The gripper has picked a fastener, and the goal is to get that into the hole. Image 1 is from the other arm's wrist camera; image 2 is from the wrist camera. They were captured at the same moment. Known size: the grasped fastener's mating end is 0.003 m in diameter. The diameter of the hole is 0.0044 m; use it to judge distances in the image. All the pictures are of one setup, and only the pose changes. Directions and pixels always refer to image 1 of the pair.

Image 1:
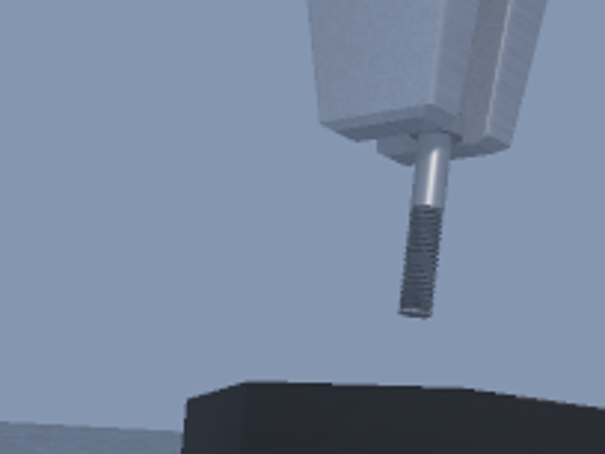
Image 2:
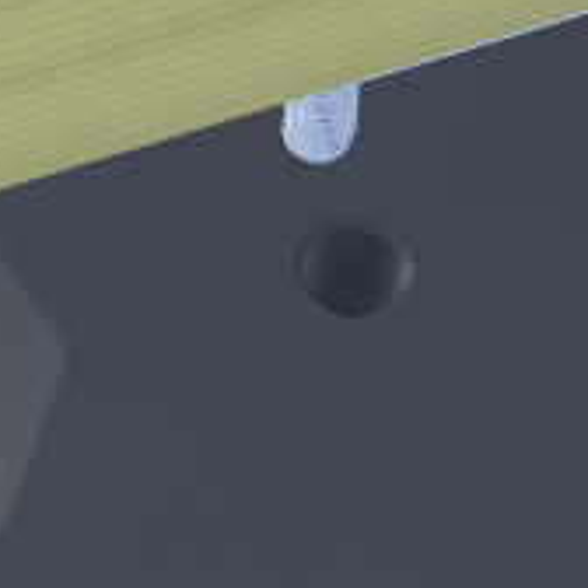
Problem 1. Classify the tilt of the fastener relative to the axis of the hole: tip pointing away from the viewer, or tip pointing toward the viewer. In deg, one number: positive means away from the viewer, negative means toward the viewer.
1
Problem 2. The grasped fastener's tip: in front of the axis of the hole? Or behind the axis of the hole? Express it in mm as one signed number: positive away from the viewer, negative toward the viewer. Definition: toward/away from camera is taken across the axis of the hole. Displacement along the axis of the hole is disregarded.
-3.2
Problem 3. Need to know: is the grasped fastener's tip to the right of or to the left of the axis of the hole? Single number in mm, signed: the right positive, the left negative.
-0.5
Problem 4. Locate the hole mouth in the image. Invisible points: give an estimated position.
(413, 412)
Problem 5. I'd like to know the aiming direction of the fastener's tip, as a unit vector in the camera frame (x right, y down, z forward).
[-0.15, 0.98, -0.15]

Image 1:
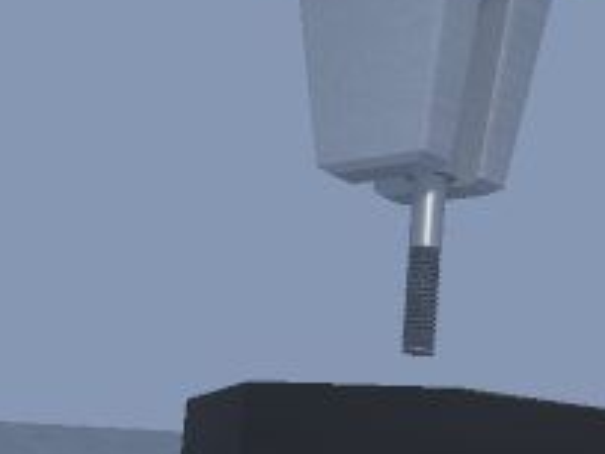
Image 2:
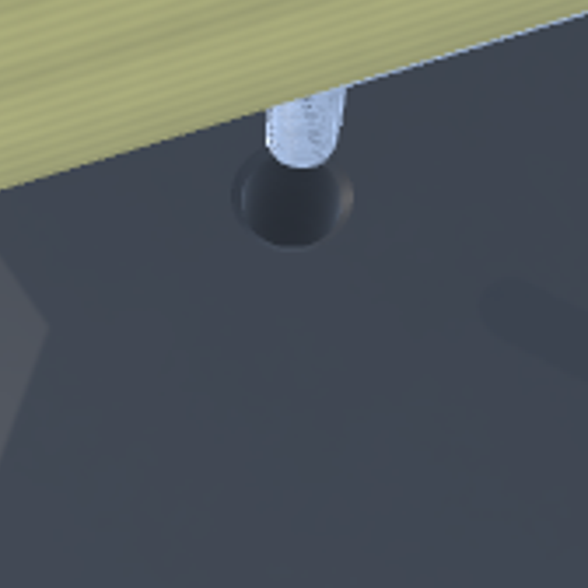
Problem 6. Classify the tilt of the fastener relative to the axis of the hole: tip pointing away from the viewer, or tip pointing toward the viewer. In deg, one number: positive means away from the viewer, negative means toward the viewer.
0
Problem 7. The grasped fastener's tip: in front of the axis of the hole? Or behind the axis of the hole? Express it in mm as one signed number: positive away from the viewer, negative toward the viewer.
0.0
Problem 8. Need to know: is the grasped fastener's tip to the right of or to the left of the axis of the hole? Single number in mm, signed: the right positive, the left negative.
0.0
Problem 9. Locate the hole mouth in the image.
(413, 412)
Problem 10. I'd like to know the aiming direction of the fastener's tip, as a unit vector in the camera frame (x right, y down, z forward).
[-0.11, 0.98, -0.18]

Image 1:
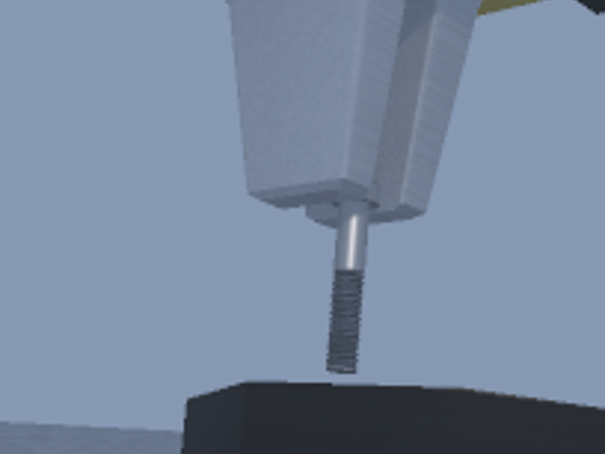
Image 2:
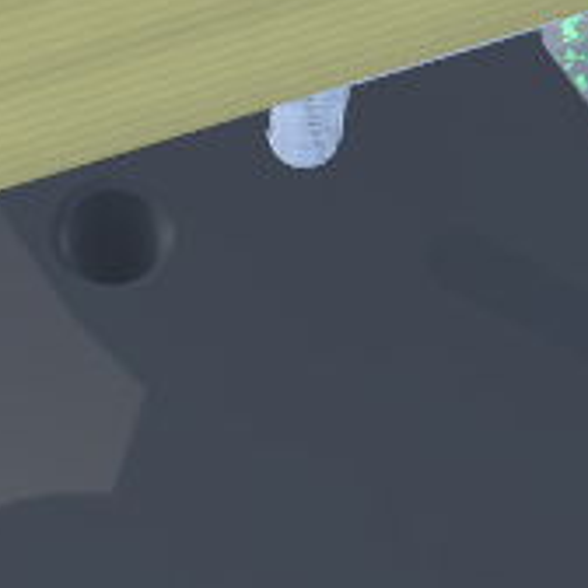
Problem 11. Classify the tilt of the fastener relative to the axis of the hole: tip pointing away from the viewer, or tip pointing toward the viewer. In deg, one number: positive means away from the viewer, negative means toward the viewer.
0
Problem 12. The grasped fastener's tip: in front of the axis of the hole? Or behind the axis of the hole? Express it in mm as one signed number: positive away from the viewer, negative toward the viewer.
5.0
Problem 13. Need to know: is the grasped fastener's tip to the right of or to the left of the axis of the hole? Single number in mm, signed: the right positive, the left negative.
-6.6
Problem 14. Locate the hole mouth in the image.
(413, 412)
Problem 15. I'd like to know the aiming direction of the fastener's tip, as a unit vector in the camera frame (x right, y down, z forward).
[-0.11, 0.98, -0.18]

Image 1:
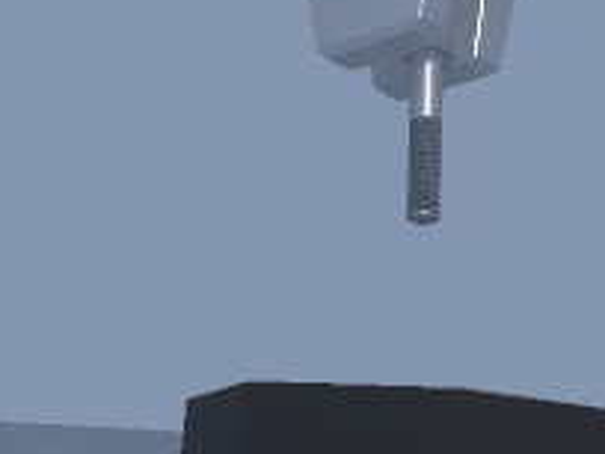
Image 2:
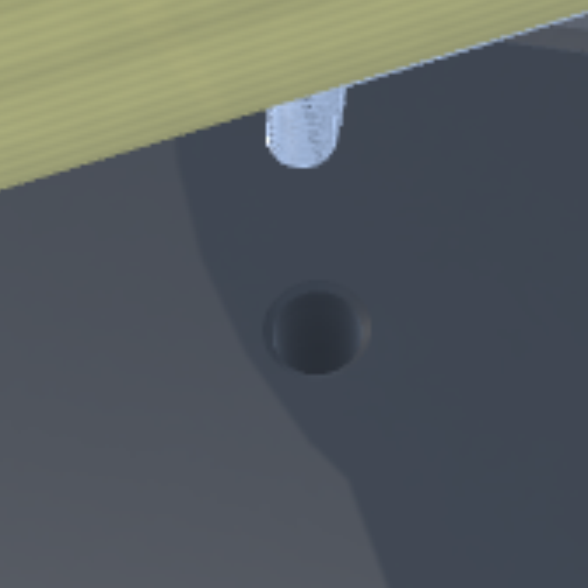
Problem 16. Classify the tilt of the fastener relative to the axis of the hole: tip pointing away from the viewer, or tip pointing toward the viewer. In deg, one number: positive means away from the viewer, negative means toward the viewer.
-6
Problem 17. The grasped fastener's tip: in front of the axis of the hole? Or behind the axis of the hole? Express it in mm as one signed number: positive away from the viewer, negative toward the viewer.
-0.5
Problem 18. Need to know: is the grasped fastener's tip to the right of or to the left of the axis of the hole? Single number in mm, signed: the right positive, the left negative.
-0.3
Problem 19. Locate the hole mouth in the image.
(413, 412)
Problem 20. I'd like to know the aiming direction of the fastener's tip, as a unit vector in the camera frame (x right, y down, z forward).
[-0.09, 0.95, -0.29]

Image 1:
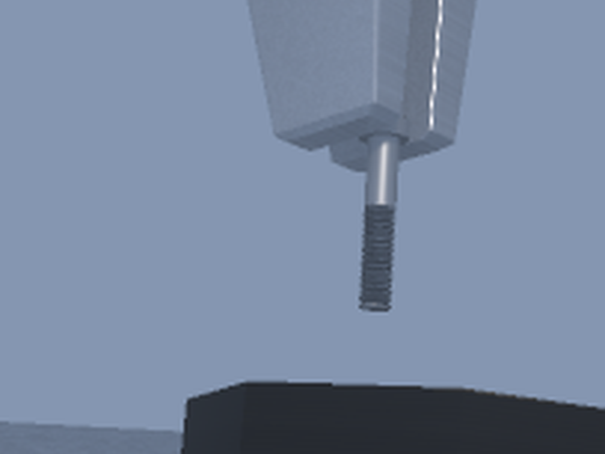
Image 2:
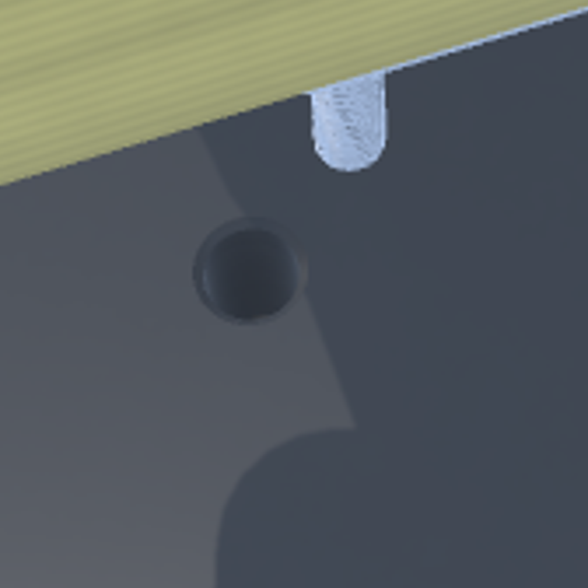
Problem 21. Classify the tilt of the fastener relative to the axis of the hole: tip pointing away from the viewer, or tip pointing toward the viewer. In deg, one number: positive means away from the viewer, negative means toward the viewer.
2
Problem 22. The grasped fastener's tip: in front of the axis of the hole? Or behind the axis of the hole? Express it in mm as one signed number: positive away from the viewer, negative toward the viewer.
2.9
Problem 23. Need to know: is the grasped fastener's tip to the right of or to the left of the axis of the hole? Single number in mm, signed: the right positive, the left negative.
-4.0
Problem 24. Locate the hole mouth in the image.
(413, 412)
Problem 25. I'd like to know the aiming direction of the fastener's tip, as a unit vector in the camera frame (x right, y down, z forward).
[-0.08, 0.98, -0.15]
